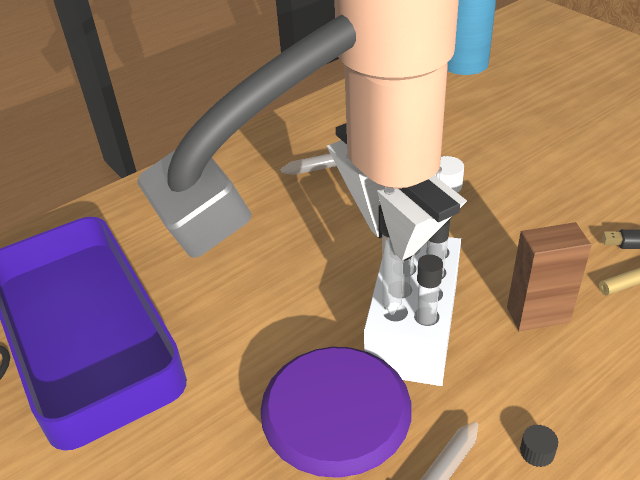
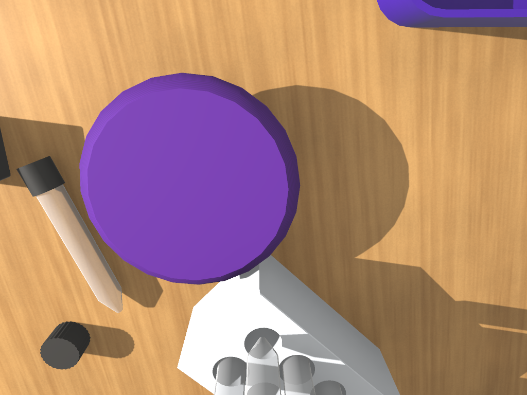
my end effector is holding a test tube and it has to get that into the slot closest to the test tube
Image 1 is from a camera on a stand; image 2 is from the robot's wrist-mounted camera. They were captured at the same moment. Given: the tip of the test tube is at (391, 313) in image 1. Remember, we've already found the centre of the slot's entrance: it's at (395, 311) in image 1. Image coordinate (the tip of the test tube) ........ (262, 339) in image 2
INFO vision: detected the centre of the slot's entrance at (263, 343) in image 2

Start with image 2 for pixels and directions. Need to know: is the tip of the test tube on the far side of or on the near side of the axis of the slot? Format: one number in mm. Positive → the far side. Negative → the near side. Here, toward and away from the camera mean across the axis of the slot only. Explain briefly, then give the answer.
Image 2: leading end at (262, 339), slot at (263, 343)
Image 1: leading end at (391, 313), slot at (395, 311)
Let g be the gap along the axis, d the offset away from image 2's camera, and s the offset to the right in image 2
s ≈ -0.4 mm
In image 2 it looks -1.5 mm out along the axis: 0.63 g + 0.77 d = -1.5
In image 1 it looks -2.1 mm across the axis (right is positive): 0.8 d - 0.6 s = -2.1
Solving: g = 1.2 mm, d = -2.9 mm
Final answer: -2.9

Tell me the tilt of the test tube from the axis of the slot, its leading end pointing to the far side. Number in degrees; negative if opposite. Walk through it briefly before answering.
Leading end at (262, 339)
20 mm back along its center line: (263, 377)
If it were straight, that would be at (263, 377)
The difference has a component of 0.0 px to the near side
At about 2.27 px/mm, that's 0.0 / 2.27 = 0.0 mm
Its back end leans asin(0.0 / 20) = 0° that way
Final answer: 0
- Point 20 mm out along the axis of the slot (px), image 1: (395, 289)
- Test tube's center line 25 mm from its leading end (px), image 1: (392, 284)
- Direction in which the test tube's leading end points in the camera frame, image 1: [0.05, 0.74, 0.67]
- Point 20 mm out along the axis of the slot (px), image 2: (264, 381)
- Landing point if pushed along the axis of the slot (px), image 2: (262, 337)
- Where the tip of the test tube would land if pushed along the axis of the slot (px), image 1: (391, 314)

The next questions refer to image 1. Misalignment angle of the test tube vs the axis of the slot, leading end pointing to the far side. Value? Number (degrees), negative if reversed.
0

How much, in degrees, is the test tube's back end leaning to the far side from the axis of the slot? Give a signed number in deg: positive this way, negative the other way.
0
